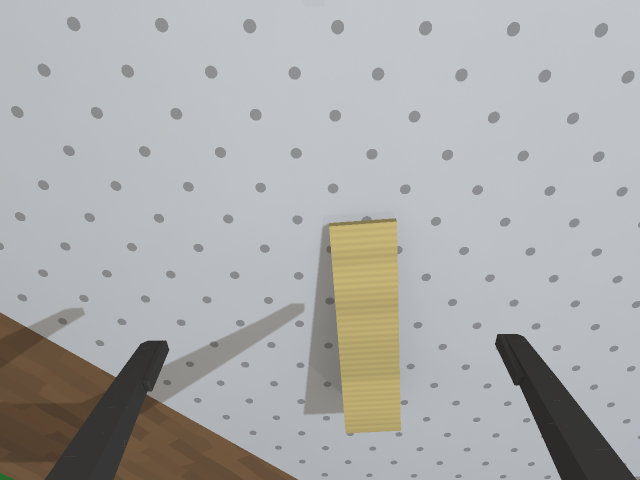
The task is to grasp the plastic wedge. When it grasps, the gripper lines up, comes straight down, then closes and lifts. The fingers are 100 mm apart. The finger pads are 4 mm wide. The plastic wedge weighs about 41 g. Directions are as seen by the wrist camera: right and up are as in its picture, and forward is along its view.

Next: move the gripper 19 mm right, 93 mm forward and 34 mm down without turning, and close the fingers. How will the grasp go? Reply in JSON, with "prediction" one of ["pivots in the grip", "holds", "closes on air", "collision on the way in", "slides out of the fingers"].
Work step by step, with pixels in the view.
Open fingertips: (268, 365) and (459, 361)
Their height above the table: 7 mm
Way in: clear.
The fingers overlap it by 11 mm from their tips.
Width at the pads: 28 mm
Once gripped, the pads press on it head-on.
Weight: about 41 g
Center of mass: (368, 352), 9 mm horizontally from the middle of where it's gripped
The pads can hold that.
Answer: {"prediction": "holds"}

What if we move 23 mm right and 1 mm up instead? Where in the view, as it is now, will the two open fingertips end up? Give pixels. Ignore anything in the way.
(242, 340) and (570, 333)

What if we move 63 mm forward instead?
(217, 310) and (438, 306)

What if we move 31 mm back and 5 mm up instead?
(122, 353) and (550, 345)

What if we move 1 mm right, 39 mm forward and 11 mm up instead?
(205, 292) and (456, 287)

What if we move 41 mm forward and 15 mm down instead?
(204, 357) and (453, 352)

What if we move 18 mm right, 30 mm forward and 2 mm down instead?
(245, 329) and (511, 324)
